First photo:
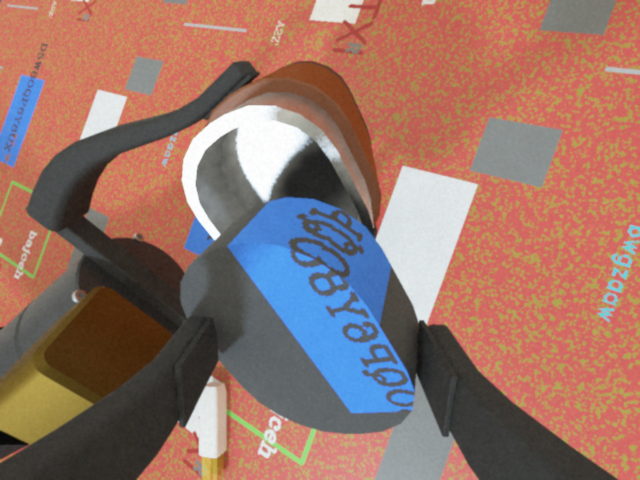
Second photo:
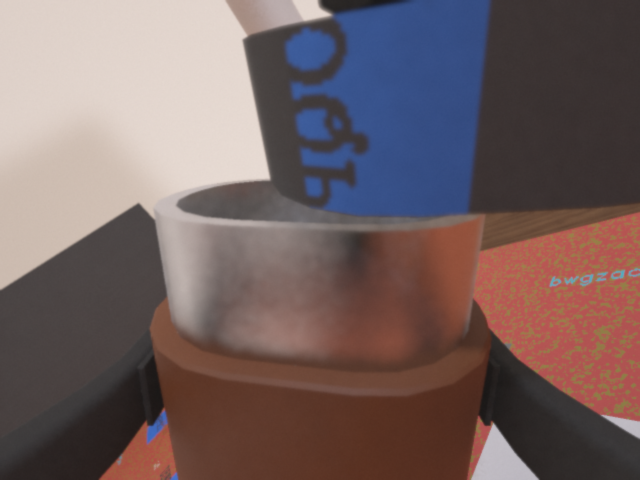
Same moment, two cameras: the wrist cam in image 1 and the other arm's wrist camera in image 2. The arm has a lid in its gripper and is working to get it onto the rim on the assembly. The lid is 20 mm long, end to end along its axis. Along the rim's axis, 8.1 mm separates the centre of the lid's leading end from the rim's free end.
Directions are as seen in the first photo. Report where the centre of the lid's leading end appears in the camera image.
(318, 296)
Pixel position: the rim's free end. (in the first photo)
(281, 215)
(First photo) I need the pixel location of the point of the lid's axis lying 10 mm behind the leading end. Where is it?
(306, 323)
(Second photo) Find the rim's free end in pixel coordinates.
(317, 195)
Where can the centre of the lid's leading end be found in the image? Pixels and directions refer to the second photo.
(453, 151)
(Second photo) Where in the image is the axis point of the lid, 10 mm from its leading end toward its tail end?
(458, 86)
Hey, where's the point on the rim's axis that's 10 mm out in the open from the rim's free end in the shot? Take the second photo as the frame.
(316, 139)
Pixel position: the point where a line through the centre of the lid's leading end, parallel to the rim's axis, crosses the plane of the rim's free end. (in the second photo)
(448, 199)
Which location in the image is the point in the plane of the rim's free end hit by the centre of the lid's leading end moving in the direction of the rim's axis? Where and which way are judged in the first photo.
(320, 278)
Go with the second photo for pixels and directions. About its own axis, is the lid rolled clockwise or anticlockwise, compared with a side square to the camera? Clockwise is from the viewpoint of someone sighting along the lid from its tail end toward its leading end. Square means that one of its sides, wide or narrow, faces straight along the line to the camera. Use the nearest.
Anticlockwise
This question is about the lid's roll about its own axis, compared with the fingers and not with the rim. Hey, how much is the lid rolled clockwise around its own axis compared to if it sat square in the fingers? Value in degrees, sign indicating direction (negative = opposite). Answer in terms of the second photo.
-33
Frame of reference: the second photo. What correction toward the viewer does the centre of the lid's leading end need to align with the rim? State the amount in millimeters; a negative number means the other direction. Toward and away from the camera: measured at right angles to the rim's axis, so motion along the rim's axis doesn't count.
-0.3
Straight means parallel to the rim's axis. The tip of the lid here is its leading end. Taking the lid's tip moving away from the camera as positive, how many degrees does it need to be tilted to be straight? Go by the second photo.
-12°
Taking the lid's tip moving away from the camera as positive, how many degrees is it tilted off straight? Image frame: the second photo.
12°
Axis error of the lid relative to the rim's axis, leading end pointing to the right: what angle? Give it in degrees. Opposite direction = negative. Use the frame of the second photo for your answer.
4
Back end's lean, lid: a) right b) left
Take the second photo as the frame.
b
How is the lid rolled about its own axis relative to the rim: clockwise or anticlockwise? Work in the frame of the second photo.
Anticlockwise
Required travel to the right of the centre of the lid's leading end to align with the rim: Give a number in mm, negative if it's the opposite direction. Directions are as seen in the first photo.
-14.7
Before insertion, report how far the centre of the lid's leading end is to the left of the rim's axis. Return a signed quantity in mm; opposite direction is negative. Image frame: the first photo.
-14.7
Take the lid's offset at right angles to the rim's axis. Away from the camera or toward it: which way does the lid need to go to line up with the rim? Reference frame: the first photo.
toward
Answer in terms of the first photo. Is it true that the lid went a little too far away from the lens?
Yes
